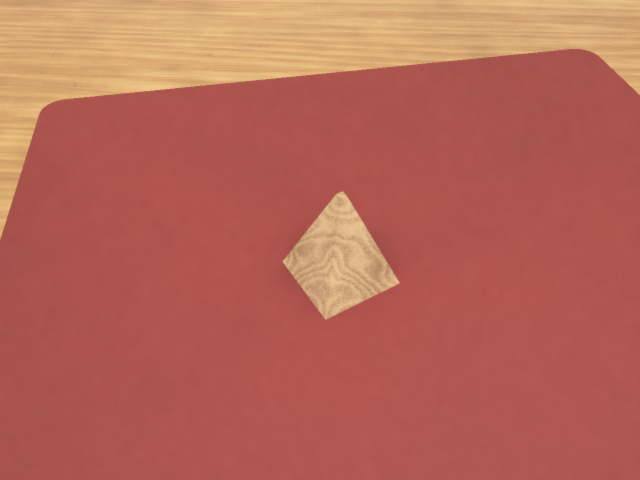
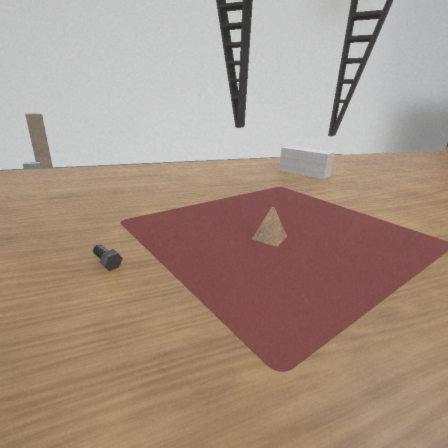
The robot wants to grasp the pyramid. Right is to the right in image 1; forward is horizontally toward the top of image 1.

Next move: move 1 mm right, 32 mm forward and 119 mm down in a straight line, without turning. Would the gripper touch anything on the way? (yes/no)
yes
